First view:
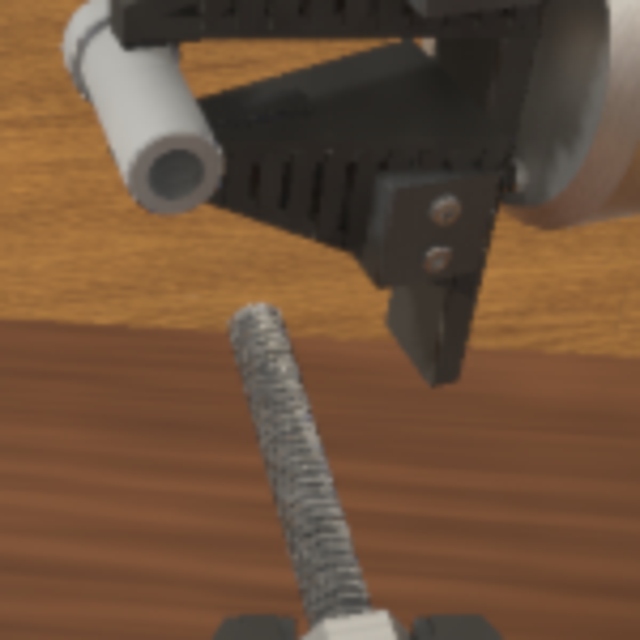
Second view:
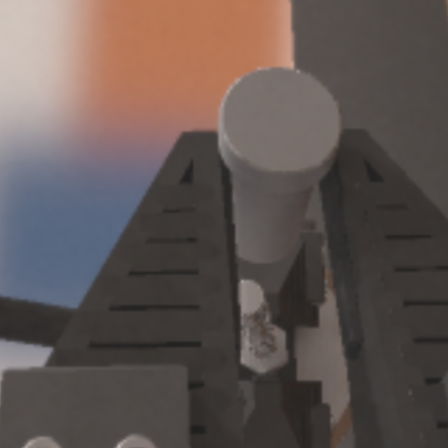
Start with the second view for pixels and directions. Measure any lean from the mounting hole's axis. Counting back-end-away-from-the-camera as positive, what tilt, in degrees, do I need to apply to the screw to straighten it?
-5 degrees

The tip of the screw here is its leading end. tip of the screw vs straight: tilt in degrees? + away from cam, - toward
-5°

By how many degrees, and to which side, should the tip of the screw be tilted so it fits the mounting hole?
8° to the right

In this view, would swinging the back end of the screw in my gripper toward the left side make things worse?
No

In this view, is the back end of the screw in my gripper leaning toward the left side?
No

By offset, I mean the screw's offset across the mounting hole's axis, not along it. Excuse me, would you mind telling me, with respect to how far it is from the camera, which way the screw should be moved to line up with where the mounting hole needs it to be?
Farther from the camera

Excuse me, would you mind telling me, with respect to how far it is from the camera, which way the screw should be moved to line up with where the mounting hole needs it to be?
Farther from the camera
